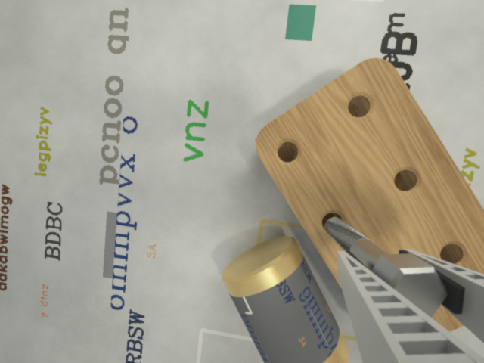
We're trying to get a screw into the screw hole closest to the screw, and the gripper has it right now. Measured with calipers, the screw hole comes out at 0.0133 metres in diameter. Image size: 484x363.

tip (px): (333, 226)
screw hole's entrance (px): (332, 223)
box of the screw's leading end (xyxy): [324, 217, 343, 235]
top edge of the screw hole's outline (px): (333, 212)
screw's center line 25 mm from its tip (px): (351, 241)
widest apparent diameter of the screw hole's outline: 21 px
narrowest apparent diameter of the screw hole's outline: 20 px
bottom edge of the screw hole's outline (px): (332, 233)
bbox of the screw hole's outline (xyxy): [322, 213, 343, 233]
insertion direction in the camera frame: [0.11, -0.07, 0.99]
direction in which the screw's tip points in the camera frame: [-0.01, -0.16, 0.99]
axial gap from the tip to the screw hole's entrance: 8.5 mm
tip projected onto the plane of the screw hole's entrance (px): (330, 223)
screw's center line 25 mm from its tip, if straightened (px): (346, 237)
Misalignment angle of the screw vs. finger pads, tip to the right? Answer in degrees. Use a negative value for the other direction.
0
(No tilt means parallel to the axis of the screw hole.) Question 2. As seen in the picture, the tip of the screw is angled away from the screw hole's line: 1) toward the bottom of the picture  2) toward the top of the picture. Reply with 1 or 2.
2
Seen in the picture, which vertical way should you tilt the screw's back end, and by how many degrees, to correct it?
Up, 5°
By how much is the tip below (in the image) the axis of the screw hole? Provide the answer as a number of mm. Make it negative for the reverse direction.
0.2
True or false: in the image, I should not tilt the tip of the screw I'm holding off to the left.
True
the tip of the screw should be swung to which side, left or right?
right
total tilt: 8°
